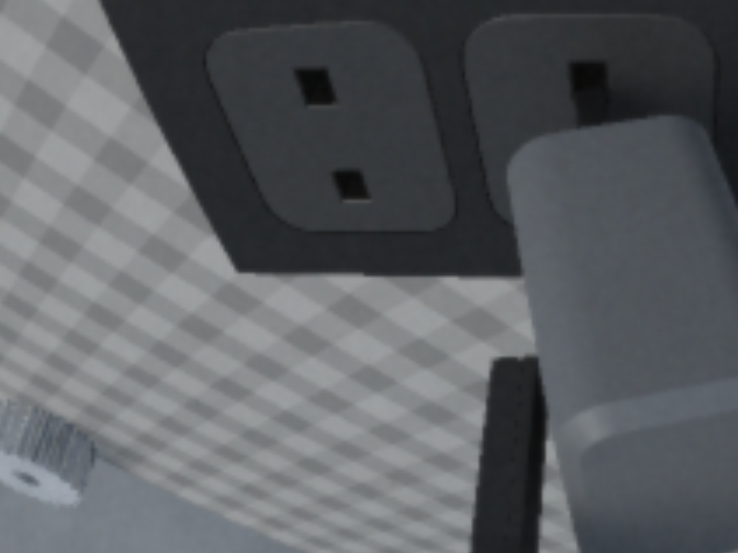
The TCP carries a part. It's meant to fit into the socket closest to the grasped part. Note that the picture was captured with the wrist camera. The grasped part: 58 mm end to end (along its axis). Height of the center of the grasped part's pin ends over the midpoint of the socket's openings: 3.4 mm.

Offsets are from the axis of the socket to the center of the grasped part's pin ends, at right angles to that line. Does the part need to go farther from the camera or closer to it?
Closer to the camera, by 1.4 mm.

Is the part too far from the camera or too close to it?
Too far from the camera, by 1.4 mm.

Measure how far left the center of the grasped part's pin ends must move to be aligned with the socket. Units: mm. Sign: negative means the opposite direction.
0.2

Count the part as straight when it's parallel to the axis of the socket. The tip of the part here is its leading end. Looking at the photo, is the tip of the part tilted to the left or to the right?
To the left.

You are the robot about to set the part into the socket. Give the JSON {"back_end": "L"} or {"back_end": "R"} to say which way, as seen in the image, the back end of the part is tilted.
{"back_end": "R"}

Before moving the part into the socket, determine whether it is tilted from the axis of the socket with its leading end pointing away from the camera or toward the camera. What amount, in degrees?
away, 3°

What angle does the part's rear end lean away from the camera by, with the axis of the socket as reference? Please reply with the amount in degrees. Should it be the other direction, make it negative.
-3

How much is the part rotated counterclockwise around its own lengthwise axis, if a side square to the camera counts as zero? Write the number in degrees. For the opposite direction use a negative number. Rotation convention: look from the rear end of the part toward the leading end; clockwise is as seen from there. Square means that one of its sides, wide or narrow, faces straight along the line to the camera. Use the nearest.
-7

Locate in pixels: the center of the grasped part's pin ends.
(592, 160)

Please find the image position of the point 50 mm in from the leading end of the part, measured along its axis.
(669, 447)

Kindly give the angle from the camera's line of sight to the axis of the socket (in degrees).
43°

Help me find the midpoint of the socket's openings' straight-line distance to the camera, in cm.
13.6 cm

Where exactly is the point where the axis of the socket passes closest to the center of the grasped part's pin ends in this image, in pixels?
(591, 153)

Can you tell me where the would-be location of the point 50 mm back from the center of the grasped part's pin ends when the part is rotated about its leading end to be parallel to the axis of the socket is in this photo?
(559, 459)

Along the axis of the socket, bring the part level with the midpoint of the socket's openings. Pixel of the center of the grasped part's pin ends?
(594, 144)
